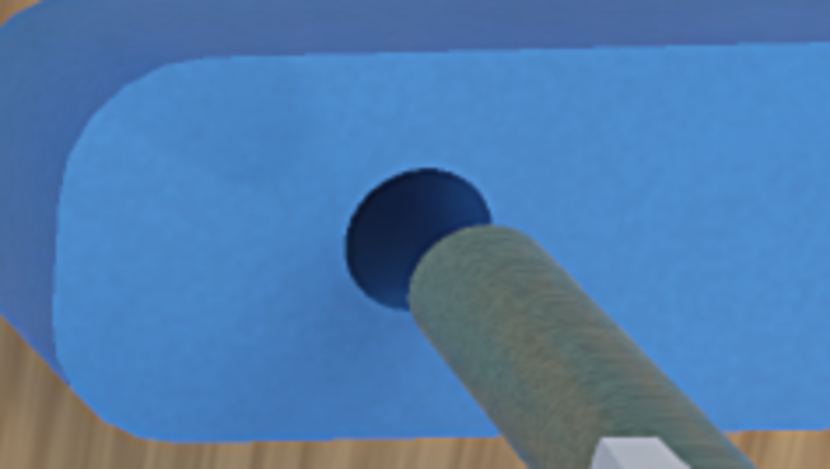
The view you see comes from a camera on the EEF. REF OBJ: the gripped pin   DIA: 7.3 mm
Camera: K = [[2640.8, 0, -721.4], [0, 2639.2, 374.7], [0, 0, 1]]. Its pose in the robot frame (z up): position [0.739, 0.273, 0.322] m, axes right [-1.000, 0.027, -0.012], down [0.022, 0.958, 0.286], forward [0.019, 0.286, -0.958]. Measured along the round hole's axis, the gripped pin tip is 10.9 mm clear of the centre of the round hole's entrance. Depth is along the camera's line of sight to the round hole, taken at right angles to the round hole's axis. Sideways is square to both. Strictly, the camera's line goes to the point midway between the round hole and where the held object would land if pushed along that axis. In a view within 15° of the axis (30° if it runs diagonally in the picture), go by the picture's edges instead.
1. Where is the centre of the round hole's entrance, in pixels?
(418, 240)
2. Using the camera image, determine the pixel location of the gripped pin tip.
(481, 290)
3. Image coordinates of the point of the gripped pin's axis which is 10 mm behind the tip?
(544, 362)
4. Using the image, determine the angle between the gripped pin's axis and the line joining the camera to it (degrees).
27°
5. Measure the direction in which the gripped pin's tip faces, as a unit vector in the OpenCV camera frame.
[0.11, -0.38, 0.92]
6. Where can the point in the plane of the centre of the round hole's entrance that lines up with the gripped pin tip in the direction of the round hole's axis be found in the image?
(399, 240)
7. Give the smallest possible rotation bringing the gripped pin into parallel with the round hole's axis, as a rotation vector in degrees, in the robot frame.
[6, -6, 0]
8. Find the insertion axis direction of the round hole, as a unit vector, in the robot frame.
[0.00, 0.00, -1.00]
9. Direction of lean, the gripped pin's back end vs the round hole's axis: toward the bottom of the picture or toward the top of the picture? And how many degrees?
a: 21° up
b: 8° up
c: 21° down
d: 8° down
d
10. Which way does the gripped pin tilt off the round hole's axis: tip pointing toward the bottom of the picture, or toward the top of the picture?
up
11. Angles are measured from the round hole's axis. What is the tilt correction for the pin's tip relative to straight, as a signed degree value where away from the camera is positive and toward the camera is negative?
-2°
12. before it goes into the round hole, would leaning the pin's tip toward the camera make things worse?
no
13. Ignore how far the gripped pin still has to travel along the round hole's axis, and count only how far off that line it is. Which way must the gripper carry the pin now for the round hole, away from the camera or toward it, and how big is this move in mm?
Away from the camera, 0.9 mm.
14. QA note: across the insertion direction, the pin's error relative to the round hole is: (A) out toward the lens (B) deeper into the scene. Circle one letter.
A
